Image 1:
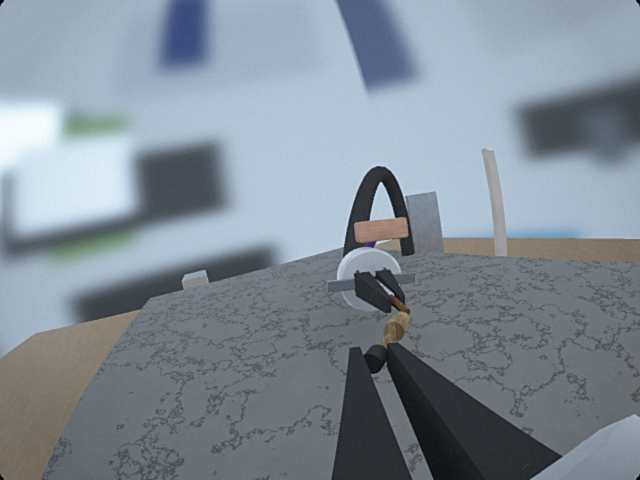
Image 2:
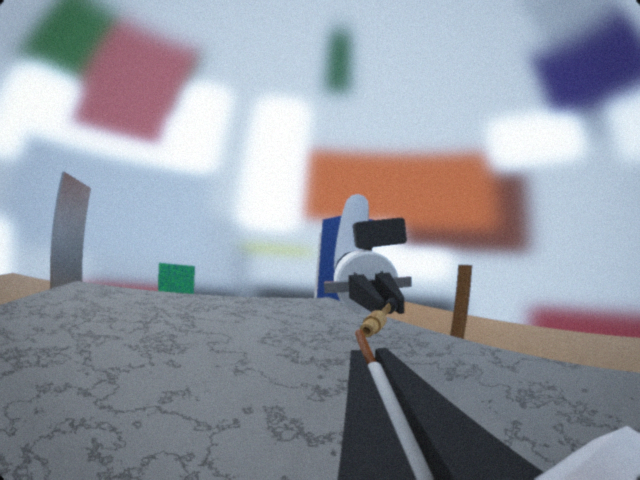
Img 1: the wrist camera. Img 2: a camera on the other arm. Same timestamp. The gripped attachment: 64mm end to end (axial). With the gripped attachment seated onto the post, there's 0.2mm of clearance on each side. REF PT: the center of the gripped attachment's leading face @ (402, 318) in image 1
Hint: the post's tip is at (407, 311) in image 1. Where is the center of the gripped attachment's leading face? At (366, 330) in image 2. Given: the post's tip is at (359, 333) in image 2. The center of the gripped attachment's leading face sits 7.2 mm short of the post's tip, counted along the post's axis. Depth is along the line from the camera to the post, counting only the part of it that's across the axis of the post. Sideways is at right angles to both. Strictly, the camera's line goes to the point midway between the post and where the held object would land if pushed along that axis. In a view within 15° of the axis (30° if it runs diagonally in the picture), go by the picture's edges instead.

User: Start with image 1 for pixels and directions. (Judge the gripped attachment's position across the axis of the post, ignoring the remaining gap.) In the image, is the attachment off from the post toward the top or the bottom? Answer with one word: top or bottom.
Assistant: bottom
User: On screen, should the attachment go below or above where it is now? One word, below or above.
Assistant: above
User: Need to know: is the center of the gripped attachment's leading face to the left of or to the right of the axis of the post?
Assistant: Left
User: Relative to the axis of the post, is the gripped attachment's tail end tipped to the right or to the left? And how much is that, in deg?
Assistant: 31° left
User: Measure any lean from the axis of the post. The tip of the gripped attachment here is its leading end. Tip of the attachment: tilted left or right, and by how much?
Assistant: Right by 31°
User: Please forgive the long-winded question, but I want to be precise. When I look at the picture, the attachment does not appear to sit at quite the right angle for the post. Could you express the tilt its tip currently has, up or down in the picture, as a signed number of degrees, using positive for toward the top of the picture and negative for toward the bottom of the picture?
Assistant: +2°
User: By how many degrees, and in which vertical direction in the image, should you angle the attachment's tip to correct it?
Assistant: 2° down
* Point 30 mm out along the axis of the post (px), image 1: (422, 326)
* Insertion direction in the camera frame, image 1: [0.01, -0.02, 1.00]
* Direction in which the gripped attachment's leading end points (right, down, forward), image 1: [0.52, -0.06, 0.85]
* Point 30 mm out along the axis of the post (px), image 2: (352, 317)
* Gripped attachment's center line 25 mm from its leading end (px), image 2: (378, 318)
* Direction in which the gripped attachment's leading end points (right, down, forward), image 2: [-0.52, 0.03, -0.85]
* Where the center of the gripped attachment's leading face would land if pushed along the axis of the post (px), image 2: (368, 334)
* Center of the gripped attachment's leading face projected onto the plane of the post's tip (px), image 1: (399, 315)
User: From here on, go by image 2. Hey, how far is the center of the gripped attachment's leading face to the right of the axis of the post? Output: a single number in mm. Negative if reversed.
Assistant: 4.8
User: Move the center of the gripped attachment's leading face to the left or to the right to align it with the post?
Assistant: Left
